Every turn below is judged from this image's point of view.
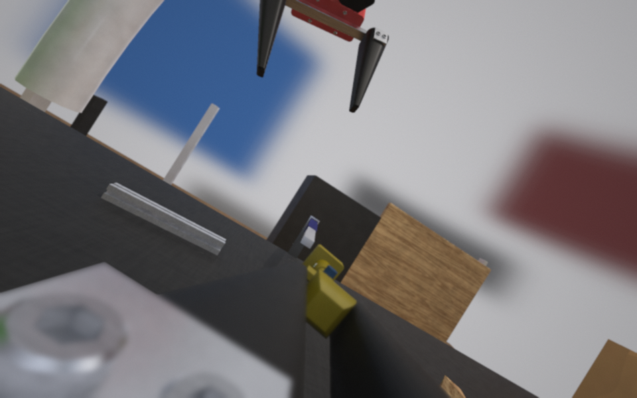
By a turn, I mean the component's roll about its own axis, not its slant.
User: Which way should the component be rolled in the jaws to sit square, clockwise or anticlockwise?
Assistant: anticlockwise
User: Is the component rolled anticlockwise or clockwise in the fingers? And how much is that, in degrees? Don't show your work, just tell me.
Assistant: clockwise, 8 degrees
